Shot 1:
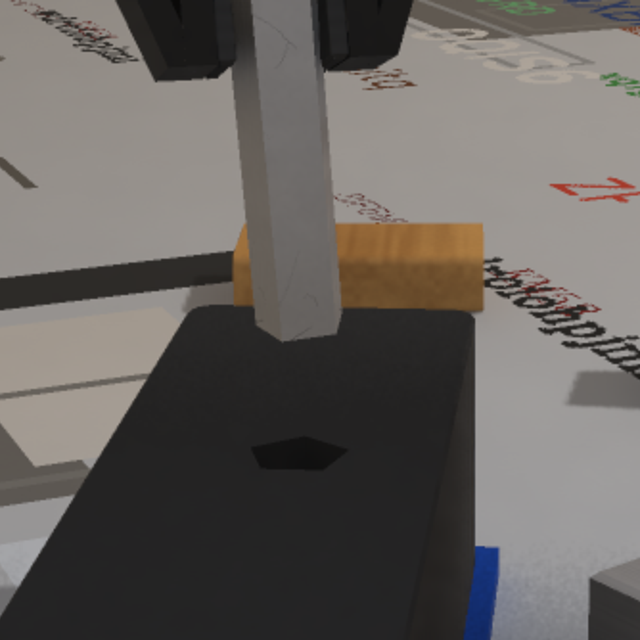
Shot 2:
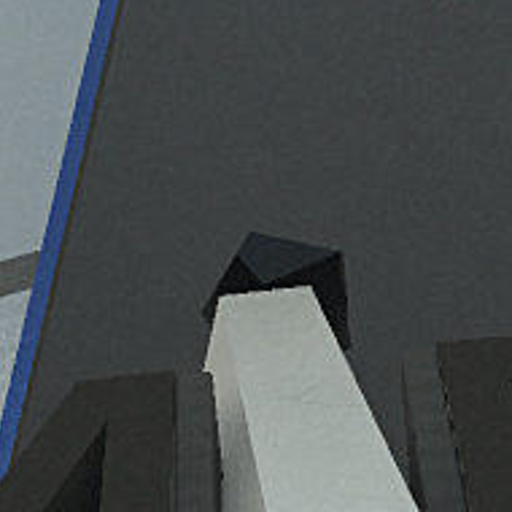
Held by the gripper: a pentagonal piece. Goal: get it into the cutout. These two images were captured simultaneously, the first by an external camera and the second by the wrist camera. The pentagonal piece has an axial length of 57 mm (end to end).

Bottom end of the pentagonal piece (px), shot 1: (301, 323)
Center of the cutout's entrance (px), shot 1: (297, 454)
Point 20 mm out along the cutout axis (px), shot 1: (291, 257)
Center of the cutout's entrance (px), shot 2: (281, 306)
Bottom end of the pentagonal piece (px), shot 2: (270, 355)
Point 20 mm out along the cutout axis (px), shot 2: (284, 403)
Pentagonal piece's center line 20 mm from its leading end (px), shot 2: (296, 438)
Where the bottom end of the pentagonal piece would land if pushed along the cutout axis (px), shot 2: (270, 293)
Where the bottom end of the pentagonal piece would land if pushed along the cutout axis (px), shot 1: (305, 456)
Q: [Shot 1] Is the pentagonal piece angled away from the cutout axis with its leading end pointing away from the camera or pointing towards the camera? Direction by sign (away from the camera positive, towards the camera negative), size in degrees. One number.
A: 5.2
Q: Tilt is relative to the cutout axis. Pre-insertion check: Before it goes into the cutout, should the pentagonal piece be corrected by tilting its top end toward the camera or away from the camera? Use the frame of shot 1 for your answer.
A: Its top end should be tilted 5.2° away from the camera.
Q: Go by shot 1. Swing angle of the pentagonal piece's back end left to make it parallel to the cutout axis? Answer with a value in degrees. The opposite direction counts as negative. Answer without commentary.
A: -2.9
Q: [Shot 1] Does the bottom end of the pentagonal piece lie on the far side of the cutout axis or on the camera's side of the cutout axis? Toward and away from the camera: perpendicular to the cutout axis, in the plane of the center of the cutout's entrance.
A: Camera's side
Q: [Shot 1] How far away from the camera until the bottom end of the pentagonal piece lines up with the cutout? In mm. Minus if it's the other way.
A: 0.7
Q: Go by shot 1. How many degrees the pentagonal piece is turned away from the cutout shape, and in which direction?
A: 18.5° counterclockwise
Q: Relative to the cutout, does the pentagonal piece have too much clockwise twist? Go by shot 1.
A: No.
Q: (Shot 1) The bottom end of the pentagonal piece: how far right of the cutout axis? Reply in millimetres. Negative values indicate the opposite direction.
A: 0.8
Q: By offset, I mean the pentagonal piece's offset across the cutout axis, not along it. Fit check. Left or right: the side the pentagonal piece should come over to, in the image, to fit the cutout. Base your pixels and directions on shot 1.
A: Left
